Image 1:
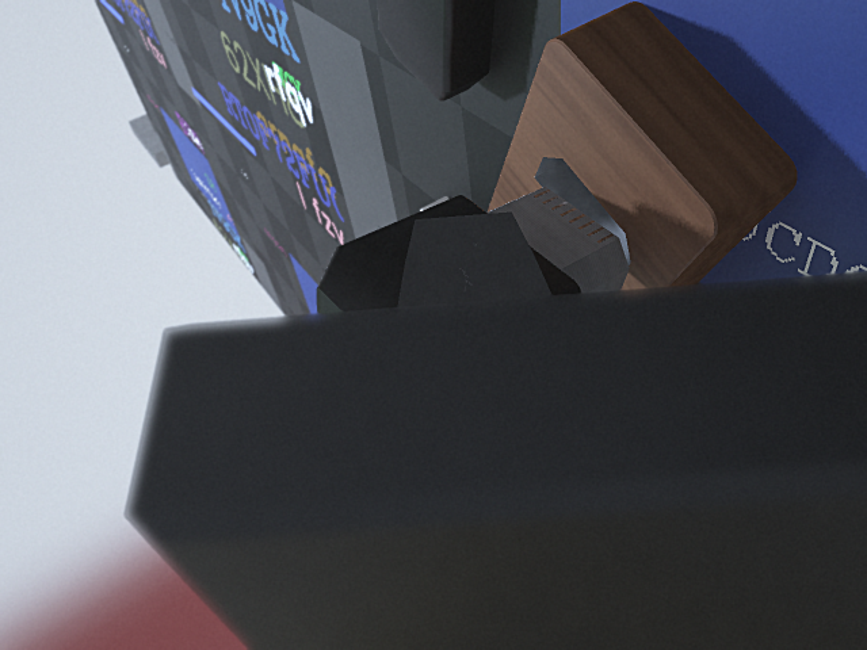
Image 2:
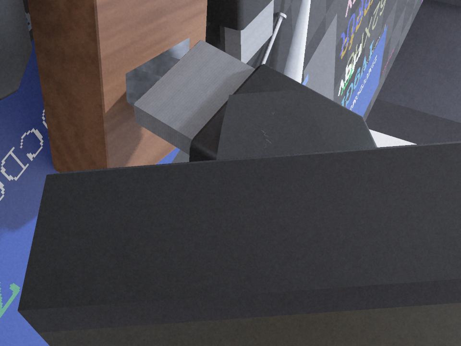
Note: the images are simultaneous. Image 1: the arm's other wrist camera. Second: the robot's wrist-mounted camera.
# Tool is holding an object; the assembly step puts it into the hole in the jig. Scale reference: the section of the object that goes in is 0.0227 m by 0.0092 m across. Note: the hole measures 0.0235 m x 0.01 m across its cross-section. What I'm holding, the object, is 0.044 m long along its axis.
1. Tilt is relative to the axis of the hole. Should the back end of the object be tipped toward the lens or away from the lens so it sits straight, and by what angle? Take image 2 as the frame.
Toward the lens, 5°
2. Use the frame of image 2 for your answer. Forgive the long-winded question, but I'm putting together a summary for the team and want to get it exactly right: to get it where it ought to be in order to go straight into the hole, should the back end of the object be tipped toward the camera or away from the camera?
Toward
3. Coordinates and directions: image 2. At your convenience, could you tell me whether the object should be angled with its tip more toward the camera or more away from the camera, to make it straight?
Away
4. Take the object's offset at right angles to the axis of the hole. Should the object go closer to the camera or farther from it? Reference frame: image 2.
Farther
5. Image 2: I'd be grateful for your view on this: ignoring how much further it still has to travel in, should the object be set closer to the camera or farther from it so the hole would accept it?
farther
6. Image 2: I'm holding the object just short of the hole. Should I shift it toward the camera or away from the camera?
I should shift it away from the camera.
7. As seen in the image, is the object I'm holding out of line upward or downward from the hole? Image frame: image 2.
downward
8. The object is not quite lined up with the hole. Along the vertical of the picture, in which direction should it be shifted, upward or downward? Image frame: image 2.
Upward
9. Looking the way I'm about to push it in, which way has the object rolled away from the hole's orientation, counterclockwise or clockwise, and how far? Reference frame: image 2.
Counterclockwise, 18°.
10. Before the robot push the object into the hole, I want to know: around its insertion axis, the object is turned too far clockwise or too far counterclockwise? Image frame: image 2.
Too far counterclockwise
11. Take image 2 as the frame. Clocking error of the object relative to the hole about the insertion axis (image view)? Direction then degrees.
CCW 18 deg
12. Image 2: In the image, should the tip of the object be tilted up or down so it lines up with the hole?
down
